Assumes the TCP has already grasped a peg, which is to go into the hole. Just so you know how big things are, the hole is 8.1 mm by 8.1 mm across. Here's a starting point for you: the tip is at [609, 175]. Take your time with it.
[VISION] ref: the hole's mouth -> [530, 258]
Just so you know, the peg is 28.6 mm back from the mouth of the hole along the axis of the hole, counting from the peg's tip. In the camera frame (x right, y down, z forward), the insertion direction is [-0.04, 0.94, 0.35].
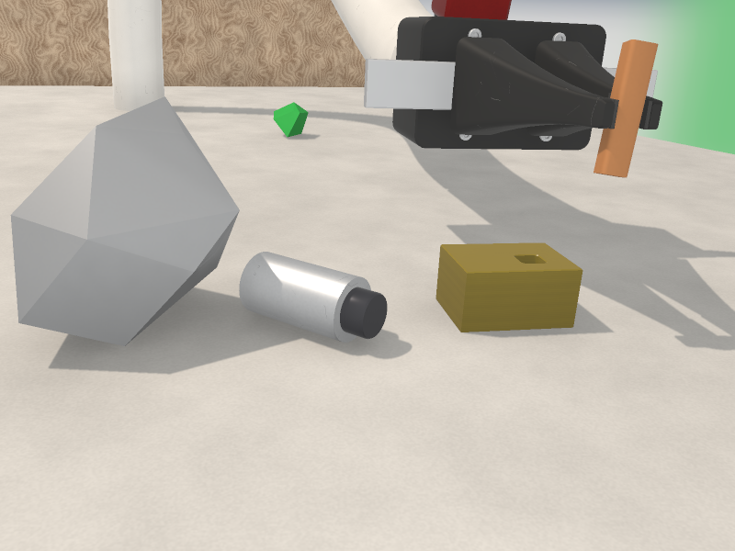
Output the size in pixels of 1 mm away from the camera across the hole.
1.0

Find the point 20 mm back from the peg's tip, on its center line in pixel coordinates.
[626, 103]

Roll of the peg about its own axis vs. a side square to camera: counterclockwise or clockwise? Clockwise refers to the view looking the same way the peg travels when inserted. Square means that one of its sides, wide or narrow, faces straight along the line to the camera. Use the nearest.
Counterclockwise

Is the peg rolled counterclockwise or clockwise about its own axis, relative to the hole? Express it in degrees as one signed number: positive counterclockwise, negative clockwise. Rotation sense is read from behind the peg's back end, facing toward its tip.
-10

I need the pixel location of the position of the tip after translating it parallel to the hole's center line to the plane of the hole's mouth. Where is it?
[593, 270]

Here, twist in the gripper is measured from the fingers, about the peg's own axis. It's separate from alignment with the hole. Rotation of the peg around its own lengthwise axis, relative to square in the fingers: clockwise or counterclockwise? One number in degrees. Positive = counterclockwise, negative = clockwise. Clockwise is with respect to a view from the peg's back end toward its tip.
-10

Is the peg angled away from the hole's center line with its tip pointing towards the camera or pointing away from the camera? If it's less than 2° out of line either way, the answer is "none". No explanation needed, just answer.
Towards

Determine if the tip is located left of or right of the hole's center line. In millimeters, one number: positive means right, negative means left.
19

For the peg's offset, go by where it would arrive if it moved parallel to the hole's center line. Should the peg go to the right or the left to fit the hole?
It should go to the left.

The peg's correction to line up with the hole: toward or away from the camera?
Away

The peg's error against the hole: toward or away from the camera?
Toward

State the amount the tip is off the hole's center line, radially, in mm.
19
